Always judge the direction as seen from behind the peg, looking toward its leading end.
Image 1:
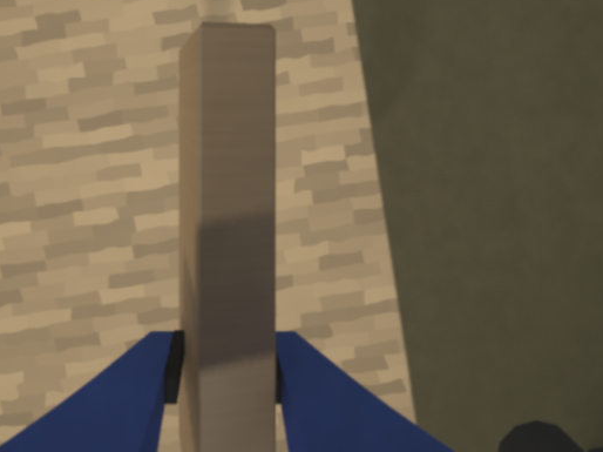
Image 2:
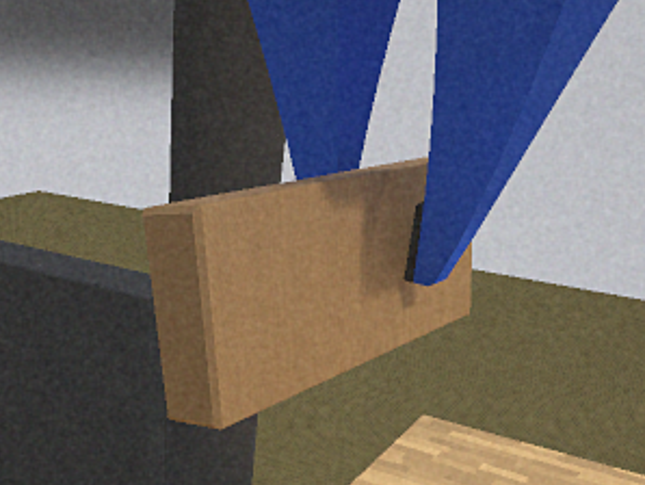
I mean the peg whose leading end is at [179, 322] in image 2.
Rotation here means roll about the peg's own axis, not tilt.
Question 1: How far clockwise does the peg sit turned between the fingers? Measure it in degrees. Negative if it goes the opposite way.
11
